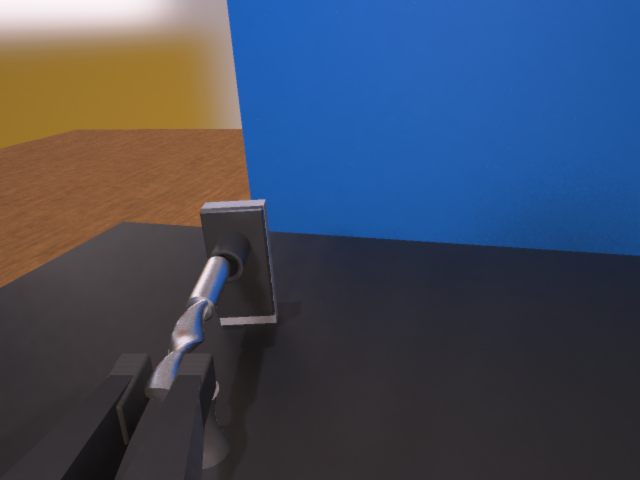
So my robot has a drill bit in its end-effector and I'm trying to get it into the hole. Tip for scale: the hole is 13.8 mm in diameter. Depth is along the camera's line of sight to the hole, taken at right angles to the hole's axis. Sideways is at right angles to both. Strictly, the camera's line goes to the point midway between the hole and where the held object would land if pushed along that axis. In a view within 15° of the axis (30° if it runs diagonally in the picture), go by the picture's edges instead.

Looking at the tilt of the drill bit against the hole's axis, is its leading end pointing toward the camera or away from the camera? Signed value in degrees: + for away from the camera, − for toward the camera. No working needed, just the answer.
0
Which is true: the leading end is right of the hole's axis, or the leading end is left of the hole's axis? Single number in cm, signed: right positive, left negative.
-0.3
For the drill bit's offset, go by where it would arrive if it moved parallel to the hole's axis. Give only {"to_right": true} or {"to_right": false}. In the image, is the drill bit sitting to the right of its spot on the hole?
{"to_right": false}
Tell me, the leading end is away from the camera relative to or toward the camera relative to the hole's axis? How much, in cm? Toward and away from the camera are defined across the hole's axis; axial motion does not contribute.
0.0 cm
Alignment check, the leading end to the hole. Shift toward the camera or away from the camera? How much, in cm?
0.0 cm
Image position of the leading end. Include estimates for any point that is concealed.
[218, 266]
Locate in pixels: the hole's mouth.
[225, 267]
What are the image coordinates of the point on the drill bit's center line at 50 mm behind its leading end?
[195, 319]
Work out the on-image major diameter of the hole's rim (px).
27 px
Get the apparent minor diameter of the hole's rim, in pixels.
23 px
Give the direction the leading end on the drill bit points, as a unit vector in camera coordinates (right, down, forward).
[0.00, -0.41, 0.91]
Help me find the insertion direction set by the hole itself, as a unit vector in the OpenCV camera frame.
[0.00, -0.41, 0.91]
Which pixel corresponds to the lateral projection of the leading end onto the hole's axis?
[224, 269]
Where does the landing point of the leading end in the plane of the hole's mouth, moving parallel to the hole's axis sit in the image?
[219, 264]
